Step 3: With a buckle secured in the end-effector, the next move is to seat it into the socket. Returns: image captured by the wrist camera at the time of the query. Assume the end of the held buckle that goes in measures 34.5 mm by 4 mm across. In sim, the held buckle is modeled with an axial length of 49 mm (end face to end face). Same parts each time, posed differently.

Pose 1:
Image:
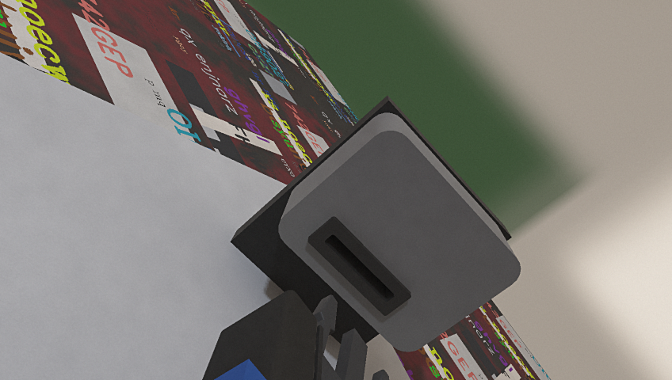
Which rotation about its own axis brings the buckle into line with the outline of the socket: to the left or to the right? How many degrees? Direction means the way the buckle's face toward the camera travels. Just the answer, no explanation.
left, 9°

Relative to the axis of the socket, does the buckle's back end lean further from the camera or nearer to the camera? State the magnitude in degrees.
nearer, 5°

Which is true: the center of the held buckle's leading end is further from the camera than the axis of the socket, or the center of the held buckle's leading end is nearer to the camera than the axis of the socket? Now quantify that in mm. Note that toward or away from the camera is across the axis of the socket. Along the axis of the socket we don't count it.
nearer, 3.3 mm

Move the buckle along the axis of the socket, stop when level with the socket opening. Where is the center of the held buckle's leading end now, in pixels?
(357, 261)

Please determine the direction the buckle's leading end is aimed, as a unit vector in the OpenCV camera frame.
[0.13, -0.25, 0.96]

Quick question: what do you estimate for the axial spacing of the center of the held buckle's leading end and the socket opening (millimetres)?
46.8 mm

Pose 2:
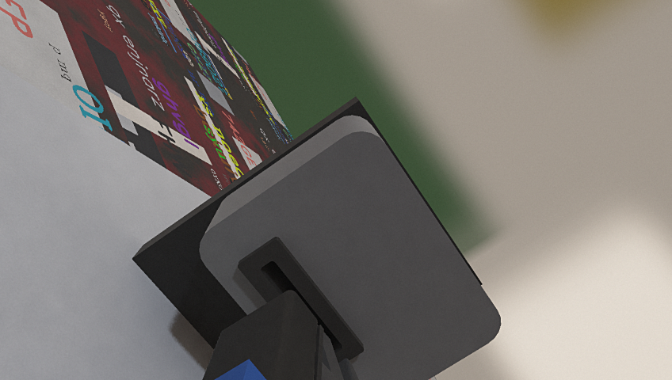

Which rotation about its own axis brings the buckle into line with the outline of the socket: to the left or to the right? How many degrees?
right, 1°

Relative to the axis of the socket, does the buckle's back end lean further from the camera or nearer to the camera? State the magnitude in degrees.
nearer, 1°

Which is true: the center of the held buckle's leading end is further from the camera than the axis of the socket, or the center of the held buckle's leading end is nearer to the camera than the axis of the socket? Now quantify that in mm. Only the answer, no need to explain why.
further, 6.7 mm

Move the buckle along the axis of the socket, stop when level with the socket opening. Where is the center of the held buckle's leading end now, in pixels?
(317, 329)

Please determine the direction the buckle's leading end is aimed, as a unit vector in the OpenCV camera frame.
[-0.20, -0.26, 0.94]

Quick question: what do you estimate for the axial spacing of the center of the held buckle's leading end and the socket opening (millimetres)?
2.6 mm

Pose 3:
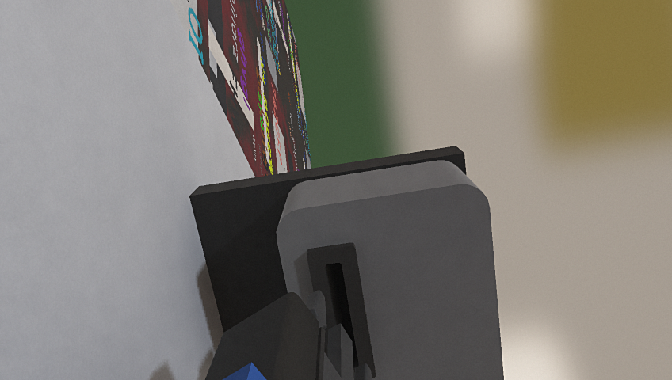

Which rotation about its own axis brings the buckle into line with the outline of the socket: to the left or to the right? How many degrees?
right, 20°

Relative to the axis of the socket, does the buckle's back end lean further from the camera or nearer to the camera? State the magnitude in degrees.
further, 1°

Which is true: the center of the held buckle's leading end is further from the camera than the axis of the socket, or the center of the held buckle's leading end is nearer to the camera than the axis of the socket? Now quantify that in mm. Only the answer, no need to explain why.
further, 3.1 mm

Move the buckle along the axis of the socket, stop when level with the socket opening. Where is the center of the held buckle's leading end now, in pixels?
(340, 326)

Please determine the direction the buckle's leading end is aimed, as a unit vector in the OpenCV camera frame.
[0.00, -0.28, 0.96]

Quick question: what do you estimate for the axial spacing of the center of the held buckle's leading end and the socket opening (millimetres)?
4.1 mm

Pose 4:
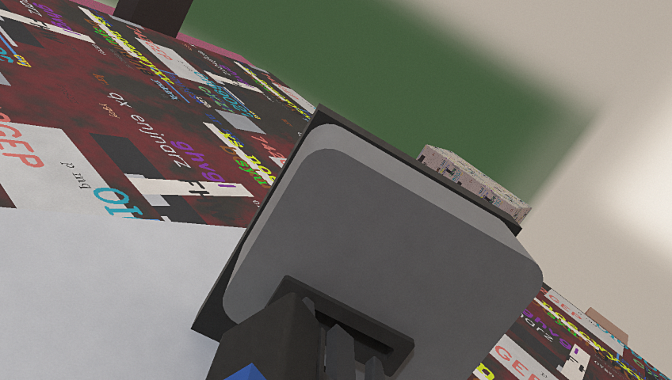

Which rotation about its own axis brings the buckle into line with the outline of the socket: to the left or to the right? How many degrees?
left, 14°

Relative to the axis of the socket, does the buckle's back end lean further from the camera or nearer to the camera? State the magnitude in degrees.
nearer, 3°

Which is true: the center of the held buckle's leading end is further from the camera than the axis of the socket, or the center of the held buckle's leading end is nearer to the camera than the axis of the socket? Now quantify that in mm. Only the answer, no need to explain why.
0.0 mm

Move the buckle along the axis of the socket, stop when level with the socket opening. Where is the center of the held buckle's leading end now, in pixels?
(340, 329)

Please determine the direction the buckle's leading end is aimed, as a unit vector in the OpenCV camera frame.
[0.00, -0.28, 0.96]

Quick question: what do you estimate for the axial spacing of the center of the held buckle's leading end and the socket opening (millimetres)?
2.1 mm

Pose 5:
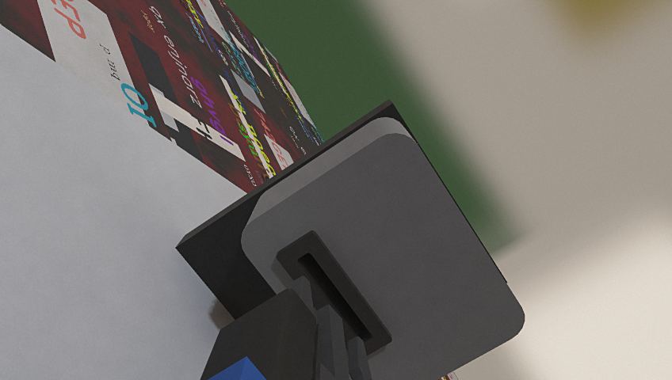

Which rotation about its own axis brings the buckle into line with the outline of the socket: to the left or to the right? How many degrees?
0°

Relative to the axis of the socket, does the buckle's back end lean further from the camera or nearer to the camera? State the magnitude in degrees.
further, 11°

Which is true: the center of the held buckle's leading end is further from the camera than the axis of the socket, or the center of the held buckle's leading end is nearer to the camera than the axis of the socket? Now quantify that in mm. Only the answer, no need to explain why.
nearer, 2.0 mm

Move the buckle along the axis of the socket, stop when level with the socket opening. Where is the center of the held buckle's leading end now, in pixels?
(330, 293)

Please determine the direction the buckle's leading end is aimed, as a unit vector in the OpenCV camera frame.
[-0.07, -0.46, 0.88]

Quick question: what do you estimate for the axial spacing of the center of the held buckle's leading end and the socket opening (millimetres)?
11.5 mm

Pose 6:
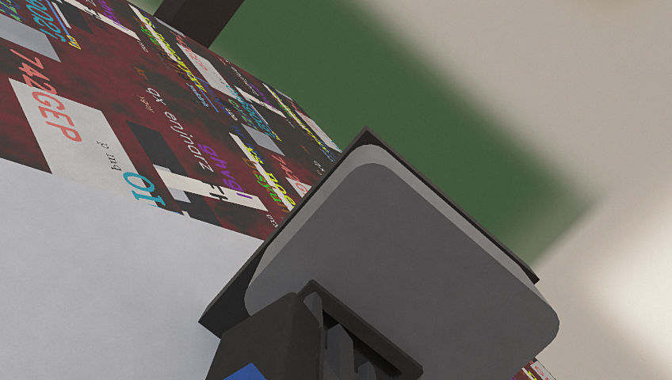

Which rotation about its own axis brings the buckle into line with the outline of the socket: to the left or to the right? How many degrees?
left, 16°

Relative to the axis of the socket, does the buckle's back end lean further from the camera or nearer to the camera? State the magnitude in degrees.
further, 2°

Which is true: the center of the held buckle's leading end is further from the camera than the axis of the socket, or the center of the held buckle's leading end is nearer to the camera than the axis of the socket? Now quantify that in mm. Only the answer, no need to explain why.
nearer, 4.5 mm

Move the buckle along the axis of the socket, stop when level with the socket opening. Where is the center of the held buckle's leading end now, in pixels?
(340, 329)

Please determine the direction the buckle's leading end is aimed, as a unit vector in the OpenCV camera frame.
[0.00, -0.28, 0.96]

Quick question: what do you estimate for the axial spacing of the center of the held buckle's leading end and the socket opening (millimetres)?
2.7 mm
